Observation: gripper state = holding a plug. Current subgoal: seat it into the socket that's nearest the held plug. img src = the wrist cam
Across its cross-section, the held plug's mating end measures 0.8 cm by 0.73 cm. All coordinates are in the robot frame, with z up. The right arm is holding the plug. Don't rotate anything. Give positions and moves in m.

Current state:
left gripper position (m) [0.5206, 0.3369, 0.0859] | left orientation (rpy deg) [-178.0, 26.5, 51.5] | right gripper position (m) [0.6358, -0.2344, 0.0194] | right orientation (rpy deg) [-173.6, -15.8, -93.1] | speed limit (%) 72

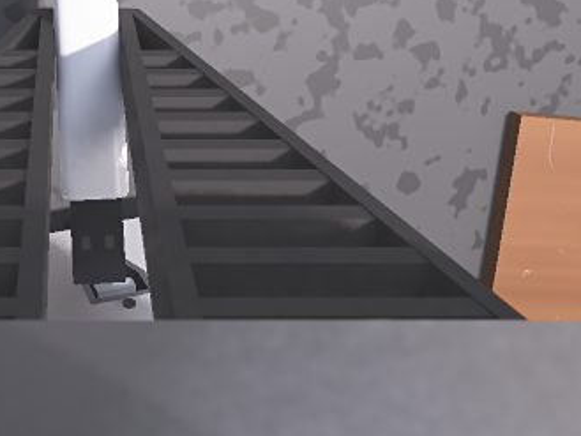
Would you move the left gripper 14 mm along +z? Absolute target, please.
[0.5206, 0.3369, 0.0999]
